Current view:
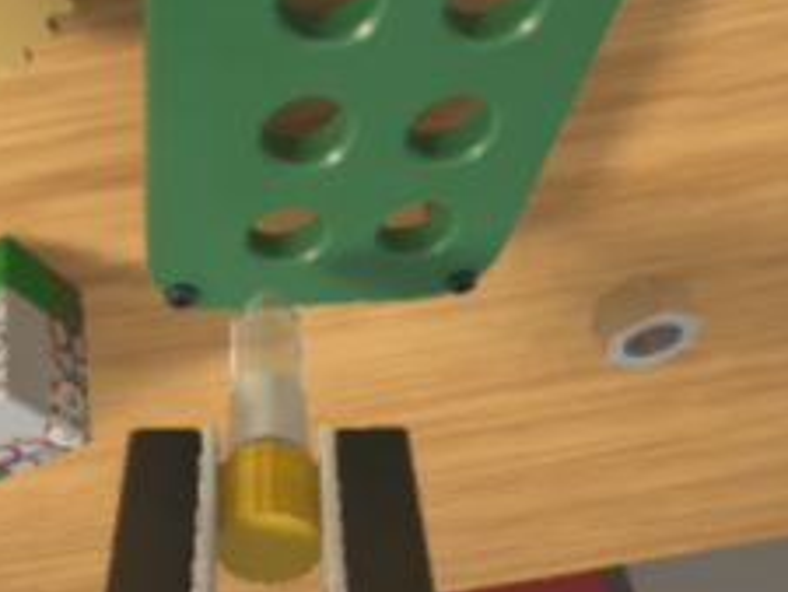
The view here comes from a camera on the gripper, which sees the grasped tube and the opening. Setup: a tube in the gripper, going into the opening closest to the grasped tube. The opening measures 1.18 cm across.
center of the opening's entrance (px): (288, 238)
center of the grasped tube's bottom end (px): (267, 293)
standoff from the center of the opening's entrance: 0.9 cm
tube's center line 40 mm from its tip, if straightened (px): (313, 544)
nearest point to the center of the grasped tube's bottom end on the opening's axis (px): (297, 283)
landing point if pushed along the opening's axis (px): (259, 248)

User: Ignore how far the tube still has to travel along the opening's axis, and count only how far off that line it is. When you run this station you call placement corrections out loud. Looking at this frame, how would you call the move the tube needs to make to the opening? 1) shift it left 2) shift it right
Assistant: 2

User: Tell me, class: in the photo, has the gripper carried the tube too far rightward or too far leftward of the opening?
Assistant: It has carried it too far leftward.

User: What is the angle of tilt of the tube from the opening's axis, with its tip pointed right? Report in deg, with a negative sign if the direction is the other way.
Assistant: +5

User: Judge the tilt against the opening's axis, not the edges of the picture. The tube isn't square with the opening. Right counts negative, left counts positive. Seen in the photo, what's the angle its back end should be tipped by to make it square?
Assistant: -5°

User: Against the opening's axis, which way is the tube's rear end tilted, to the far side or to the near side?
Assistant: near side

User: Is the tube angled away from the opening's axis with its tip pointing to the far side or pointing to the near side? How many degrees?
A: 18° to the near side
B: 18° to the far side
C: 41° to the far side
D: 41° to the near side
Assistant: B
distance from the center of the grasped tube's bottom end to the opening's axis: 0.5 cm
